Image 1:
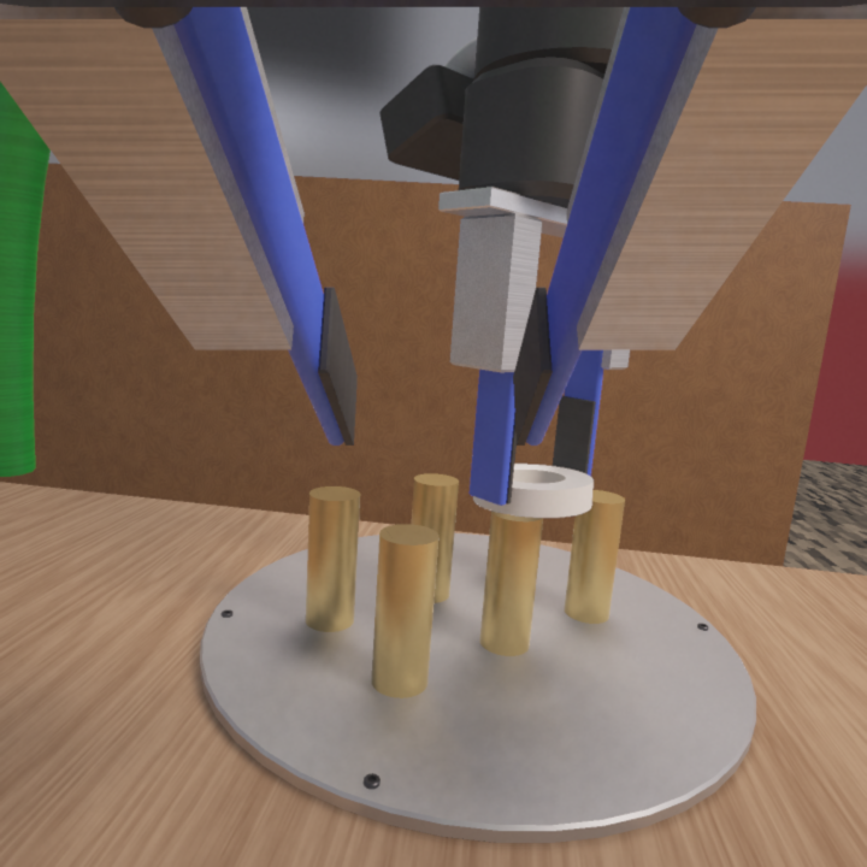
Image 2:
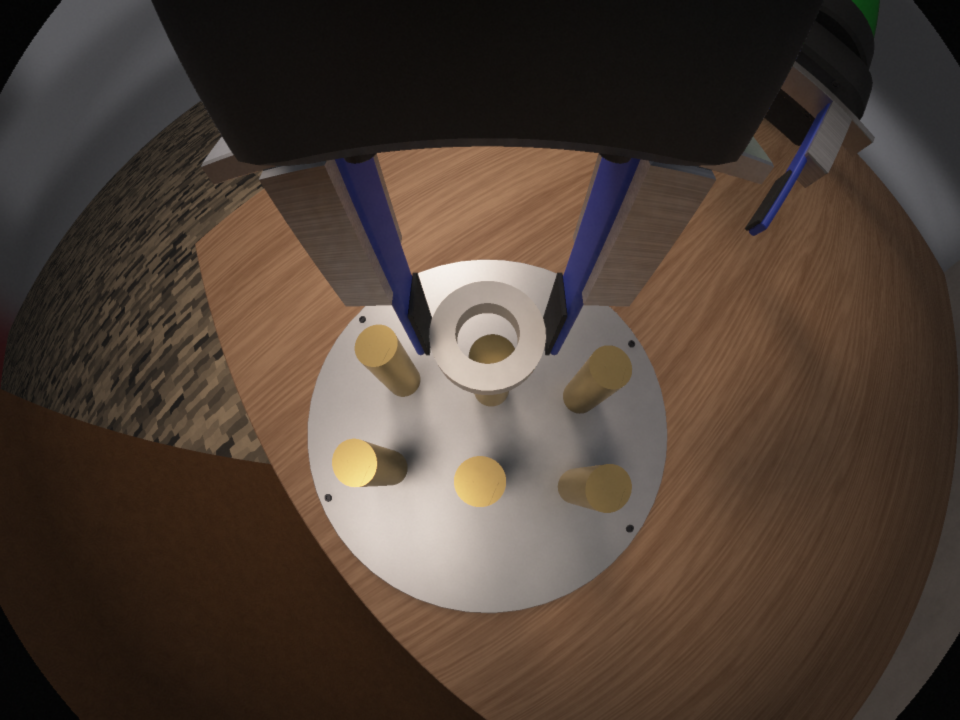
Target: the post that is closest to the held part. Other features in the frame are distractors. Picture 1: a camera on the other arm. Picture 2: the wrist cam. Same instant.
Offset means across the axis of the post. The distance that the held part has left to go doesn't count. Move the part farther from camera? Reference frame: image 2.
No

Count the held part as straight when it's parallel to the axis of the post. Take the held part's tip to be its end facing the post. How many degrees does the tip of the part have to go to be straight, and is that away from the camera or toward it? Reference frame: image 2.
4°, toward the camera

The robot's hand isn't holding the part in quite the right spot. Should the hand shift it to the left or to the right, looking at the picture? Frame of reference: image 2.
It should shift it to the right.

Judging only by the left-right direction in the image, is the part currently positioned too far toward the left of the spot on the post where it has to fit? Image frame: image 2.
Yes

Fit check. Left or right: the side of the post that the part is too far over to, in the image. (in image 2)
Left
